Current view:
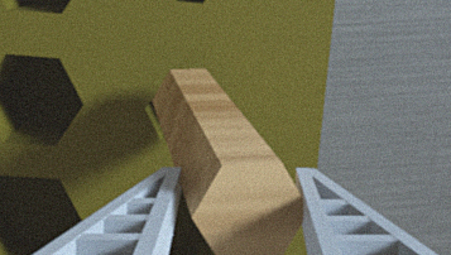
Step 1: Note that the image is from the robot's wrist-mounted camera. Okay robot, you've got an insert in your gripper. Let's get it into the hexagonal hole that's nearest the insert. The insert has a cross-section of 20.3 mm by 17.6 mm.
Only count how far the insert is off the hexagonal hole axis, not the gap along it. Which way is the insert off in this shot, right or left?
It's off to the right.
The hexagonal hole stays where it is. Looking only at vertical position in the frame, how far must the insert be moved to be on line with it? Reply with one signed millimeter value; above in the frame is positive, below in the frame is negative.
-5.3 mm
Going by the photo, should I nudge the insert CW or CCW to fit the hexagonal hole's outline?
Nudge it 5° CW.
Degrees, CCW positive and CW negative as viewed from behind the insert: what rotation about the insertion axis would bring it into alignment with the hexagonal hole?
-5°
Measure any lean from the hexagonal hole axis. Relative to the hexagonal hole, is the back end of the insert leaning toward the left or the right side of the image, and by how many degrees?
Toward the right side, 6 degrees
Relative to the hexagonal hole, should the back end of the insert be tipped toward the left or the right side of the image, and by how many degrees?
Toward the left side, 6 degrees
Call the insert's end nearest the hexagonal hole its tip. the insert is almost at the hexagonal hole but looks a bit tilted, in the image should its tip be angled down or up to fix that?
its tip should be angled down.
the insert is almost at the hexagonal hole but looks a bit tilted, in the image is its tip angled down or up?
its tip is angled up.
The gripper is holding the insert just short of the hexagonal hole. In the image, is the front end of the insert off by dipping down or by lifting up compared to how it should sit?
up
